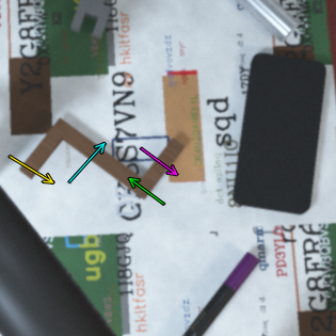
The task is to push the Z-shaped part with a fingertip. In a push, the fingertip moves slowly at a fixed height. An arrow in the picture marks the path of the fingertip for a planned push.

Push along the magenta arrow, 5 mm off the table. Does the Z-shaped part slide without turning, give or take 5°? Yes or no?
No

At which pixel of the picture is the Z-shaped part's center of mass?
(101, 158)

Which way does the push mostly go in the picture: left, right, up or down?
right

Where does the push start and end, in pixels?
From (141, 148) to (176, 174)
